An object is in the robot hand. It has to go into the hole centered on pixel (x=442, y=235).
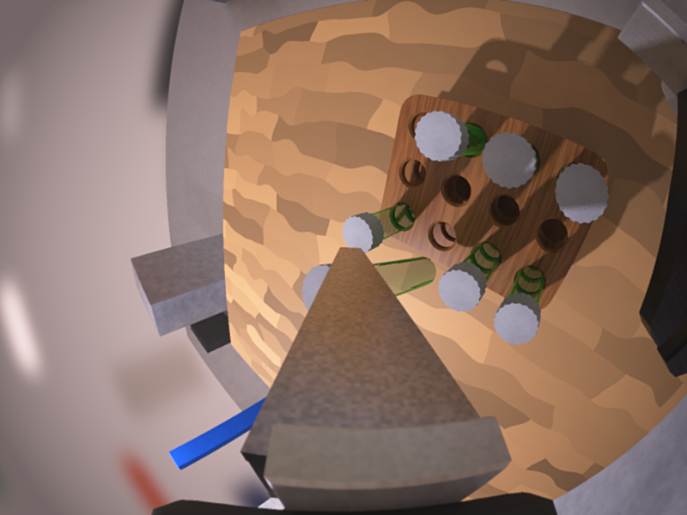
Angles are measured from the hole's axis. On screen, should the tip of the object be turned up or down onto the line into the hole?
up
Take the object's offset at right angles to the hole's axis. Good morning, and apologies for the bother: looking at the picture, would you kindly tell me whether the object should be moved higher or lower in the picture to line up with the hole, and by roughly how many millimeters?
Higher, by 20.3 mm
